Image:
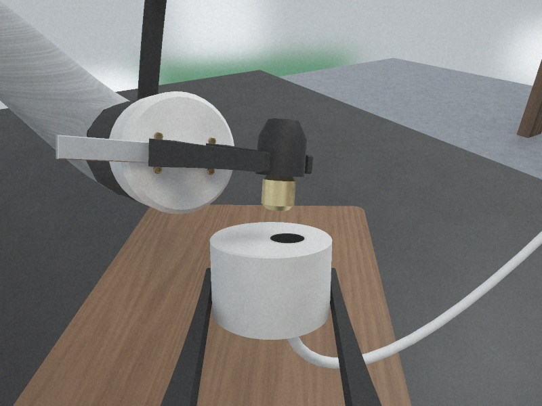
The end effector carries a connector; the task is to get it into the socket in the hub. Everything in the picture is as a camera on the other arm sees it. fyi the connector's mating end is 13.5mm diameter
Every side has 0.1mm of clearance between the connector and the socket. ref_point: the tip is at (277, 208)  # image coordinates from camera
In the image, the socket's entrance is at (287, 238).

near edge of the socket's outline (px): (287, 243)
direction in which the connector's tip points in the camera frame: [-0.07, 0.99, 0.13]
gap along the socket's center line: 11 mm
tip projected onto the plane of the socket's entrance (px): (277, 234)

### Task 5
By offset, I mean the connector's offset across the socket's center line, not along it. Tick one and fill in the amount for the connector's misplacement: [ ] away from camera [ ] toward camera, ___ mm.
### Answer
Away from camera, 6 mm

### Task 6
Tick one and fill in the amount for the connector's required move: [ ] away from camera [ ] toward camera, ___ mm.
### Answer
Toward camera, 6 mm

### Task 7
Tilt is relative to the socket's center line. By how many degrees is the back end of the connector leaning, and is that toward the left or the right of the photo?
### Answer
4°, toward the right.

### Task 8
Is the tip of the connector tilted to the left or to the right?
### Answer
The tip is tilted to the left.

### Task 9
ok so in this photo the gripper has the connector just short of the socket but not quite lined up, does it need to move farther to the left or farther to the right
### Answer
farther to the right

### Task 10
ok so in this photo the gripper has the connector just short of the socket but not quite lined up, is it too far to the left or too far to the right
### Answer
too far to the left

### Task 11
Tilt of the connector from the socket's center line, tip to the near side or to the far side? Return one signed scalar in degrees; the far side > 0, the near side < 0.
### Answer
-4

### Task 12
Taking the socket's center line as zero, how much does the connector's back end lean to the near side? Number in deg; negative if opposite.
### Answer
-4
